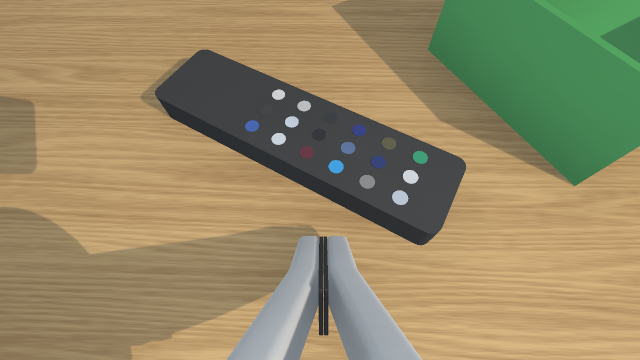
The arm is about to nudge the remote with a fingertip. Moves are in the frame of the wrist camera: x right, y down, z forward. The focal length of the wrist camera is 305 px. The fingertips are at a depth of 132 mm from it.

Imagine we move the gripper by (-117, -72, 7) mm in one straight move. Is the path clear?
Yes
